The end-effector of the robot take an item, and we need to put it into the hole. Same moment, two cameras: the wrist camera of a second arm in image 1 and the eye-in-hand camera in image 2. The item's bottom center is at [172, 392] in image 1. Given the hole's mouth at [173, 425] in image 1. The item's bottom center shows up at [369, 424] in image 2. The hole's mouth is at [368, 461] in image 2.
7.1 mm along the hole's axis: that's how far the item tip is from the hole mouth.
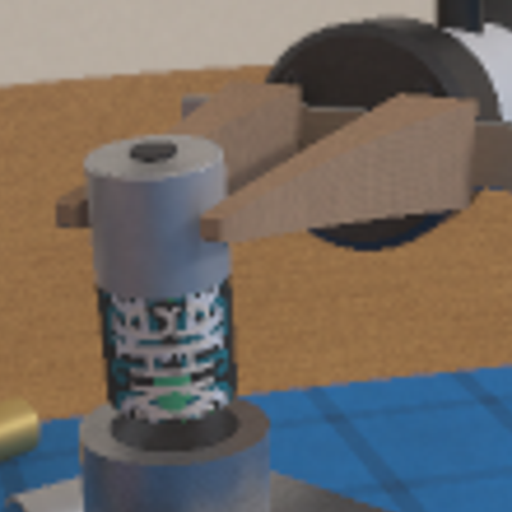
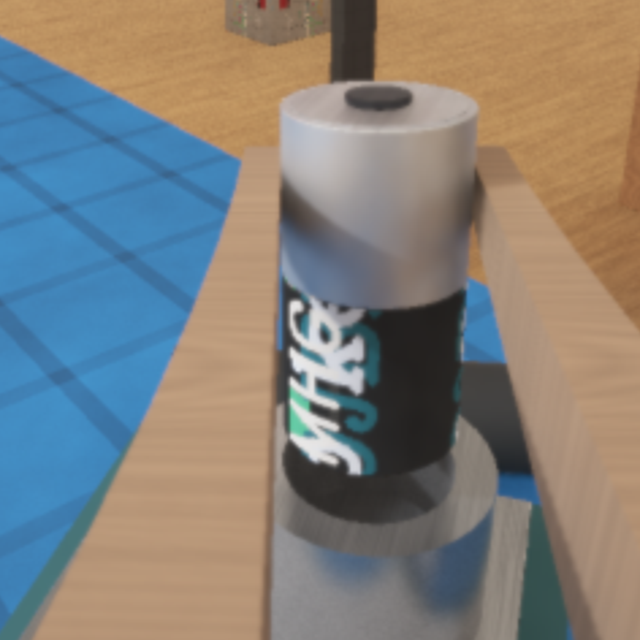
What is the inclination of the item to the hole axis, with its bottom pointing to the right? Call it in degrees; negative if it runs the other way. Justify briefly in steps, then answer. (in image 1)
Bottom at [172, 392]
50 mm back along its center line: [153, 154]
If it were straight, that would be at [164, 148]
The difference has a component of 10.7 px to the left
At about 5.38 px/mm, that's 10.7 / 5.38 = 2.0 mm
Its top leans asin(2.0 / 50) = 2° that way, so its bottom points to the right
Answer: 2

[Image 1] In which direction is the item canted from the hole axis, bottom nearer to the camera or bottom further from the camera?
Further

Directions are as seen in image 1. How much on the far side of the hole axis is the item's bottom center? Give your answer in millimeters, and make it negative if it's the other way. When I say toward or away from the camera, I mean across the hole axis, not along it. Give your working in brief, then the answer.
Image 1: bottom at [172, 392], hole at [173, 425]
Image 2: bottom at [369, 424], hole at [368, 461]
Let g be the gap along the axis, d the offset away from image 1's camera, and s the offset to the right in image 1
s ≈ 0.0 mm
In image 1 it looks 6.6 mm out along the axis: 0.92 g + 0.4 d = 6.6
In image 2 it looks 5.3 mm out along the axis: 0.76 g - 0.55 d - 0.35 s = 5.3
Solving: g = 7.1 mm, d = 0.2 mm
Answer: 0.2

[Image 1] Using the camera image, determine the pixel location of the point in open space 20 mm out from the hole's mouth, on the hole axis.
[170, 332]

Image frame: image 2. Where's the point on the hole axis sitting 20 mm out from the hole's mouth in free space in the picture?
[372, 353]

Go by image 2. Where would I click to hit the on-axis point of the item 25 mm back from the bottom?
[373, 273]

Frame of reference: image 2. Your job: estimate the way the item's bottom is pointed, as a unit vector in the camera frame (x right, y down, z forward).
[0.03, 0.94, 0.35]

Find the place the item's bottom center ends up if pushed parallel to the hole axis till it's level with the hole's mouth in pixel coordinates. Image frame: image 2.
[368, 461]

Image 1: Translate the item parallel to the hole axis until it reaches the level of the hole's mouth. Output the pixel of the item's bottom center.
[173, 425]
